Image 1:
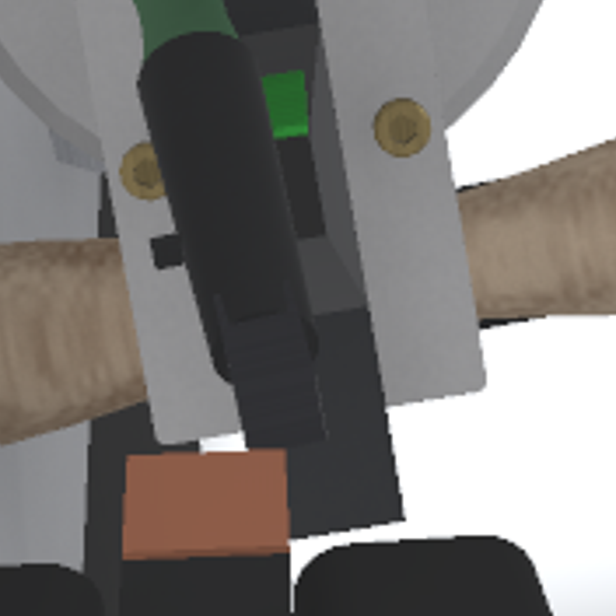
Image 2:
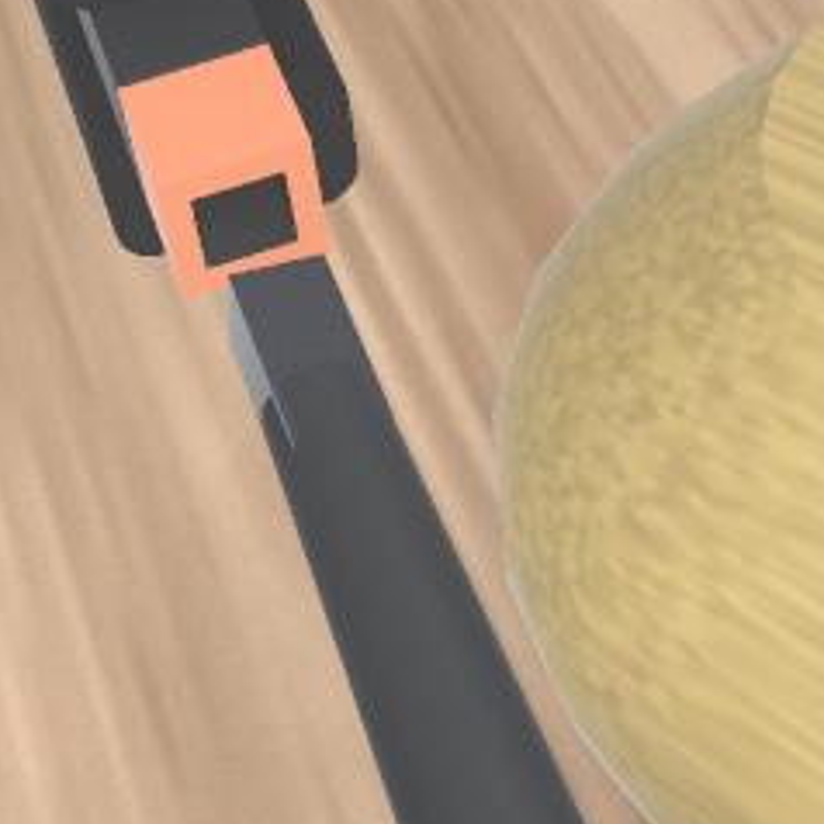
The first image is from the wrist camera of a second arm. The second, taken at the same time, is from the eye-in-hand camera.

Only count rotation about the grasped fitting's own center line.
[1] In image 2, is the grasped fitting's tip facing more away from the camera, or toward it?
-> away
